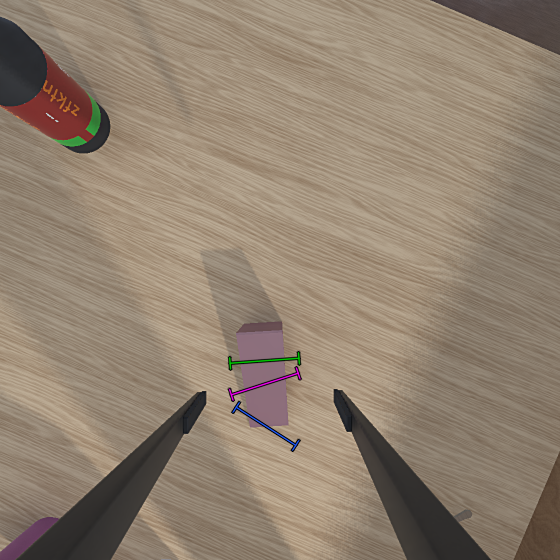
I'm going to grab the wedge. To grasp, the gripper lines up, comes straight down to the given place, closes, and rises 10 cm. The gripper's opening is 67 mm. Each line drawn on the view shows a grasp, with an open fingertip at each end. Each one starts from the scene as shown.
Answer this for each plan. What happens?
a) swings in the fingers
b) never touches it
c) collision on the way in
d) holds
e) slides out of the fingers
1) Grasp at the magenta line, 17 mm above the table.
d
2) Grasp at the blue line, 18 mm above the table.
b
